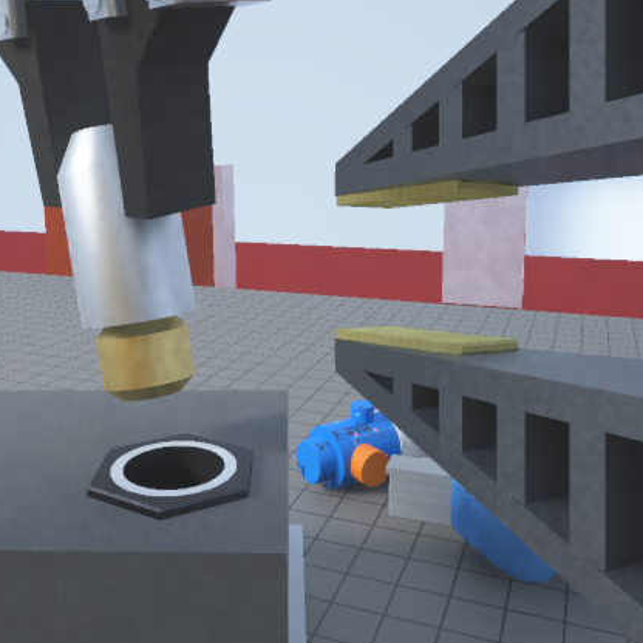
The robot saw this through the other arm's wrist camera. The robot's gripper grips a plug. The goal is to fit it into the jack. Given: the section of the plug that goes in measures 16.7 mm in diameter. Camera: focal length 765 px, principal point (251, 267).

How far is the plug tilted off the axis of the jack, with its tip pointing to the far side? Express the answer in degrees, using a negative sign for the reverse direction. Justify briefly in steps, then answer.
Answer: If it were straight, the plug would be seen about 71° from end-on
It's seen about 80° from end-on
Its back end leans 80 - 71 = 9° to the far side, so its tip points to the near side
Answer: -9
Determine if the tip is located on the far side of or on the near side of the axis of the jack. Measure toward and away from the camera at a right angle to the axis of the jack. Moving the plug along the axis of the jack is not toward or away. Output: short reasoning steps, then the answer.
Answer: Tip at (151, 393), jack at (174, 466)
Gap along the axis ≈ 9.1 mm
Pushed straight in, it lands at (153, 439)
Its miss has a component of 28.2 px to the far side
Scale that way ≈ 2.32 px/mm
Offset = 28.2 / 2.32 = 12.2 mm
Answer: Far side
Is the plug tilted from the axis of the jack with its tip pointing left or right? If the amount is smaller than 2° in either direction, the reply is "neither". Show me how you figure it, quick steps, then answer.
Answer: Tip at (151, 393)
30 mm back along its center line: (125, 231)
If it were straight, that would be at (144, 230)
The difference has a component of 20.0 px left
At about 5.64 px/mm, that's 20.0 / 5.64 = 3.5 mm
Its back end leans asin(3.5 / 30) = 7° that way, so its tip points right
Answer: Right
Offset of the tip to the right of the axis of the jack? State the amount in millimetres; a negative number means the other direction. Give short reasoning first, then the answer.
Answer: Tip at (151, 393), jack at (174, 466)
Gap along the axis ≈ 9.1 mm
Pushed straight in, it lands at (153, 439)
Its miss has a component of 19.0 px left
Scale that way ≈ 5.67 px/mm
Offset = 19.0 / 5.67 = 3.4 mm
Answer: -3.4
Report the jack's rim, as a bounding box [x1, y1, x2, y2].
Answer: [122, 446, 225, 490]
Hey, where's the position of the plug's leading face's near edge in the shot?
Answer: (151, 398)
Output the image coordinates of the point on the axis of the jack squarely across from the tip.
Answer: (172, 416)
